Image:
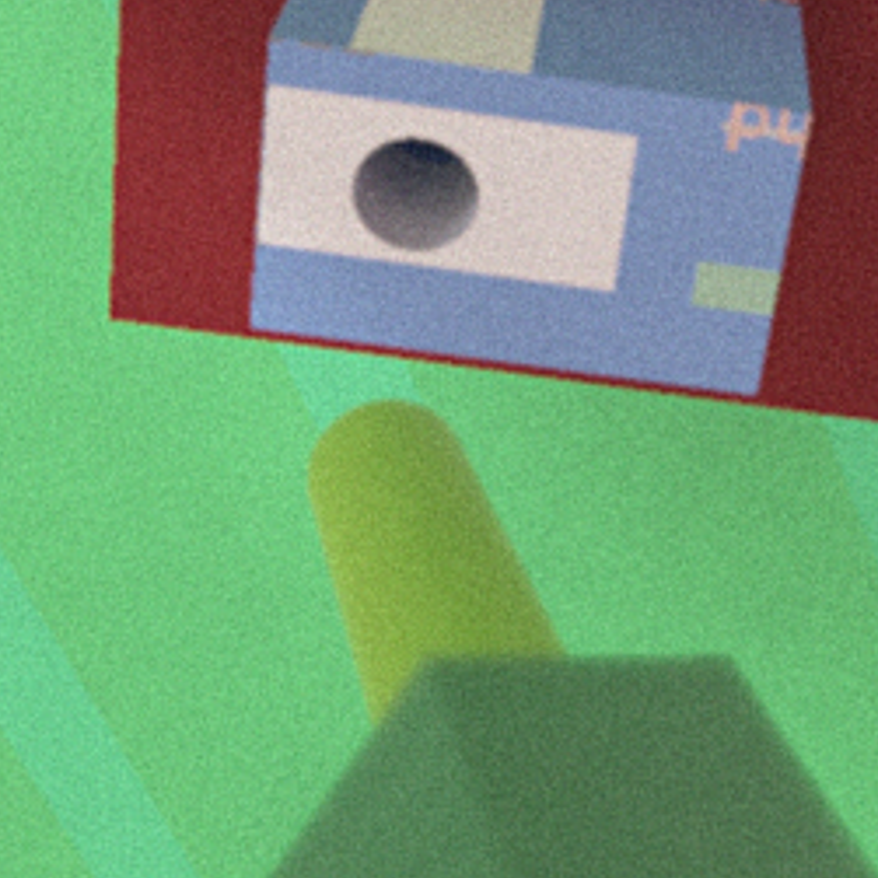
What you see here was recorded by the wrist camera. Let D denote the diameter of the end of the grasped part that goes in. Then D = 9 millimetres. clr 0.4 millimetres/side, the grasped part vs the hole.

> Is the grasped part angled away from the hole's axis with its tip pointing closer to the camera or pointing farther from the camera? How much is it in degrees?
17° farther

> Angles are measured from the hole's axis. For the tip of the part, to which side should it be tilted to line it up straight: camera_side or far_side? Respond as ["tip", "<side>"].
["tip", "camera_side"]

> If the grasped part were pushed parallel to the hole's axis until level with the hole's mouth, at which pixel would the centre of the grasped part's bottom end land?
(459, 156)

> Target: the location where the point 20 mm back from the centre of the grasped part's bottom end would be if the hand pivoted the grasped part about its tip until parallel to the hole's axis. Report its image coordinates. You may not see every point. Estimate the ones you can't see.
(328, 694)

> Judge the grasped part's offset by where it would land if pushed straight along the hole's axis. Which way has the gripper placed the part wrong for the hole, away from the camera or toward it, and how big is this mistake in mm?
Toward the camera, 4 mm.

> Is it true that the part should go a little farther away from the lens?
Yes

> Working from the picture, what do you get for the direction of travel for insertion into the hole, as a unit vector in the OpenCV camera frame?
[0.00, -0.45, 0.89]

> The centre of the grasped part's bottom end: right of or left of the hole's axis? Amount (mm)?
2 mm right

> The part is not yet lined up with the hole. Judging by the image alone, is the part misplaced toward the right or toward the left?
Toward the right

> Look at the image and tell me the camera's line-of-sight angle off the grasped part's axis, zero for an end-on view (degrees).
21

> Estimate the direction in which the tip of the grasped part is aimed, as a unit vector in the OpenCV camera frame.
[-0.27, -0.23, 0.94]

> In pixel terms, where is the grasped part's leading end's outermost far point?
(373, 518)

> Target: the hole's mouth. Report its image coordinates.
(415, 195)

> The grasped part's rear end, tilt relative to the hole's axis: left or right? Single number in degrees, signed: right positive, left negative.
11

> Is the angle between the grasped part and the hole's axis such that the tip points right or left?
left

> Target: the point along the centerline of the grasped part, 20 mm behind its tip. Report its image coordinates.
(437, 604)

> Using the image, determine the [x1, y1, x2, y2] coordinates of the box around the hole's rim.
[351, 137, 479, 252]

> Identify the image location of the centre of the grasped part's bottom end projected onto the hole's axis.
(327, 513)

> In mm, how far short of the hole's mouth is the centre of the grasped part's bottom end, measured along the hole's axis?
42 mm

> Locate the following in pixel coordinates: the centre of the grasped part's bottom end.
(383, 466)

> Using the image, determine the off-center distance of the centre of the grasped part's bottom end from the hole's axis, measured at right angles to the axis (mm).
5
